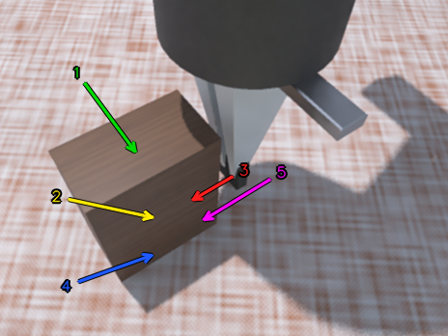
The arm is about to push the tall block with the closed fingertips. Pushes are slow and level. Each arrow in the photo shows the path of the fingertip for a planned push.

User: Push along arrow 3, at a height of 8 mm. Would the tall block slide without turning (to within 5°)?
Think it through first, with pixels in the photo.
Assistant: The push goes from [232, 176] to [193, 199].
In the photo, it goes mostly left.
The center of mass is at [146, 193]. Projected to the push's height, it's at [153, 221].
The push's line passes through the center of mass.
Pushing left, through the center of mass, slides it with almost no turn.
Answer: Yes
